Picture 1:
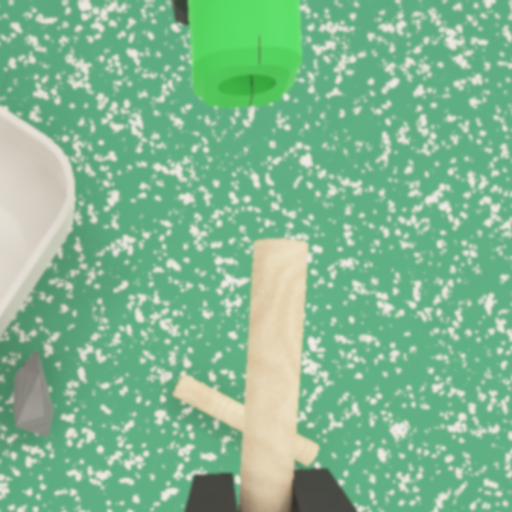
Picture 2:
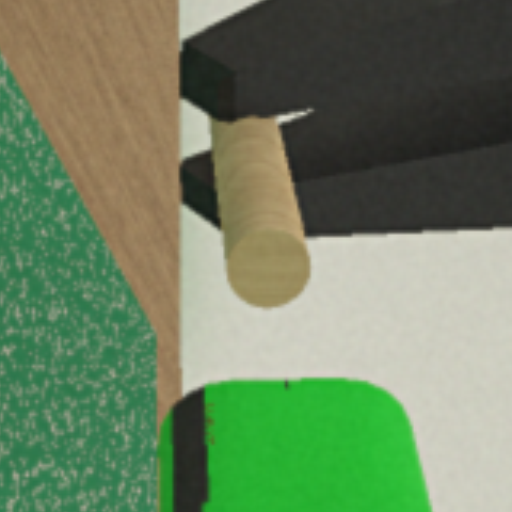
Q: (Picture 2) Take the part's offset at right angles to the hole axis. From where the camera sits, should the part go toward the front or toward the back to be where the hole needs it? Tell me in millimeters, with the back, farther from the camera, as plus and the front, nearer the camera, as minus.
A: +5 mm
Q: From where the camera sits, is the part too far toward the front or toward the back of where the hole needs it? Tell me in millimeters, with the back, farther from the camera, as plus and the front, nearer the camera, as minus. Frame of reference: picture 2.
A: -5 mm
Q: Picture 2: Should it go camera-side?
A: No.
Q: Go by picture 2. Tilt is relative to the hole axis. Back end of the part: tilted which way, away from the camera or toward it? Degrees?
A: Away from the camera, 6.0°
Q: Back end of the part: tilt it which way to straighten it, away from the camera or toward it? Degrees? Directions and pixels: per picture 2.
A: Toward the camera, 6.0°
